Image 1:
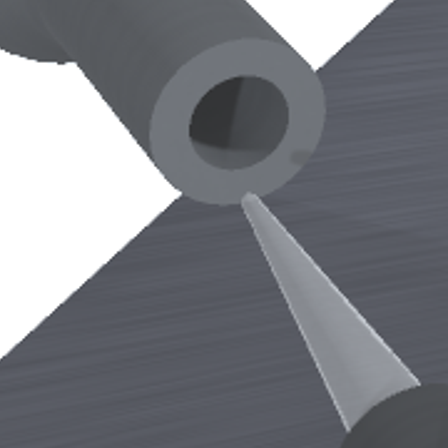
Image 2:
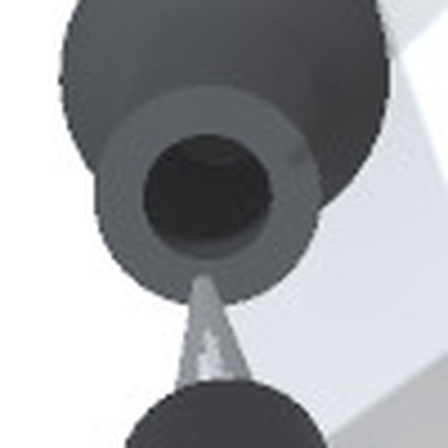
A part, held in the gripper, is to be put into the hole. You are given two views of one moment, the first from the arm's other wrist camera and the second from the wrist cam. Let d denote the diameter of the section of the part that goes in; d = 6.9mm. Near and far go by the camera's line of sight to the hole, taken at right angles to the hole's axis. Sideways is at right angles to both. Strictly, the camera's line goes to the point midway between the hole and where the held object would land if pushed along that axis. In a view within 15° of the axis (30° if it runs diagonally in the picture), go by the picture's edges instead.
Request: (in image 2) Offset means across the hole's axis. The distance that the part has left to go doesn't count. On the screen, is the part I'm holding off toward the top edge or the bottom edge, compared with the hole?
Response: bottom
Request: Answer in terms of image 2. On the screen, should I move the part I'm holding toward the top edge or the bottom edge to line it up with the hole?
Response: top
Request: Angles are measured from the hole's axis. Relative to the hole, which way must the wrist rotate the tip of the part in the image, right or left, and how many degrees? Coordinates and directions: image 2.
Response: Right, 4 degrees
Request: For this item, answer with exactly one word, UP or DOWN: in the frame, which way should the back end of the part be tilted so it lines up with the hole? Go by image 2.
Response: UP
